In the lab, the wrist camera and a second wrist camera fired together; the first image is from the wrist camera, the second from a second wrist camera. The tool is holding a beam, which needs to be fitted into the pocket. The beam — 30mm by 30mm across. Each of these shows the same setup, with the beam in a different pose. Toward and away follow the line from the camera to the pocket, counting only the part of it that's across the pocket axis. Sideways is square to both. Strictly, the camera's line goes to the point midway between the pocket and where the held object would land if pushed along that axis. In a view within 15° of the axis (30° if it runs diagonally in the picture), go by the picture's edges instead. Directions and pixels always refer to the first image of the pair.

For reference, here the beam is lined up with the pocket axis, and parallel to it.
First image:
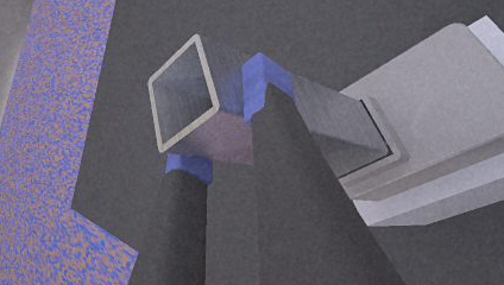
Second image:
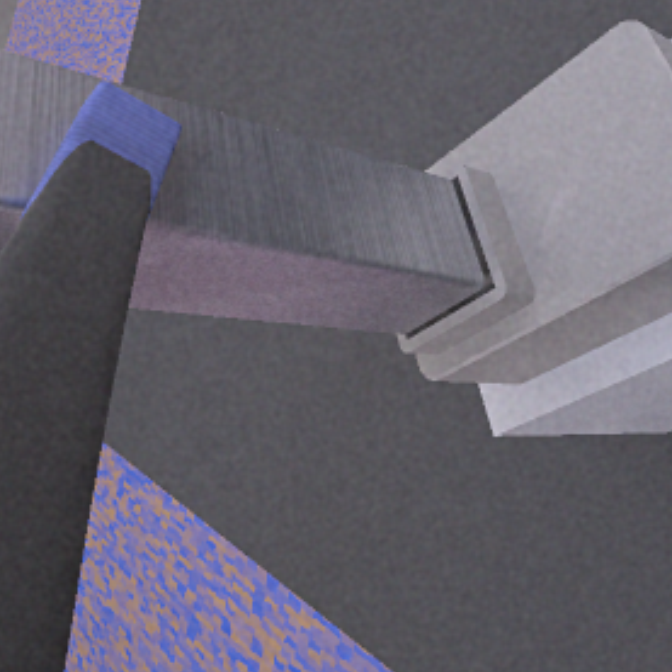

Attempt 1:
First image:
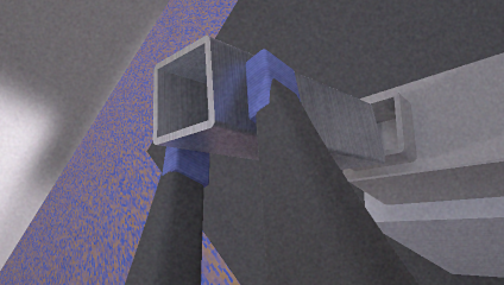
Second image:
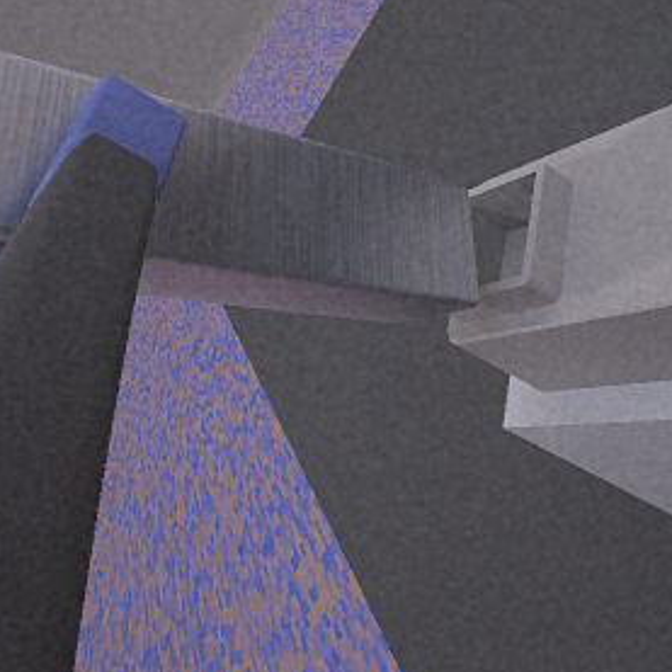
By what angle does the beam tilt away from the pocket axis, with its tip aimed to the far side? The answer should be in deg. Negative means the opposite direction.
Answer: 19
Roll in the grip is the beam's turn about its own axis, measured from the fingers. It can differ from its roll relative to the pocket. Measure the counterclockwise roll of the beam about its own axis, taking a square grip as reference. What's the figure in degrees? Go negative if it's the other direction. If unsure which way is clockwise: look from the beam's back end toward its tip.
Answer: -15
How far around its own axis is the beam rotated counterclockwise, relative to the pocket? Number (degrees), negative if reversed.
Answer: 1
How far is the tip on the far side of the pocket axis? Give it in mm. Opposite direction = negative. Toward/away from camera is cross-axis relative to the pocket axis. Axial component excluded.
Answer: -12

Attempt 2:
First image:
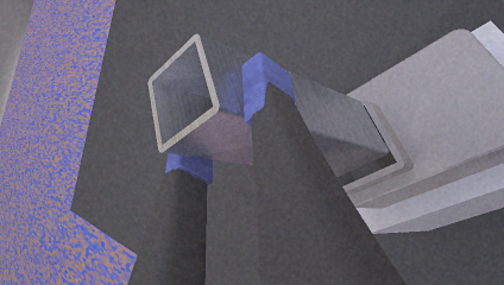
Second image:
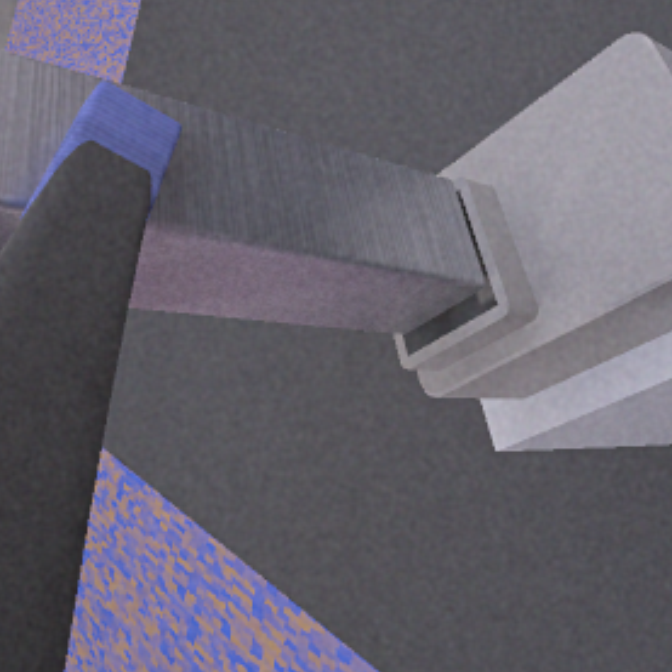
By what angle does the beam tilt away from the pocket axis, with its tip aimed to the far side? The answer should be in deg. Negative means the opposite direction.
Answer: 0
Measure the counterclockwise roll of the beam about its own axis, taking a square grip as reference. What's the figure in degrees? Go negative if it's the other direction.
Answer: 0
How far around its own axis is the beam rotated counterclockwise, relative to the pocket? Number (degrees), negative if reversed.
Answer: 0
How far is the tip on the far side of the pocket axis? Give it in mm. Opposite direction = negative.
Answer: 2
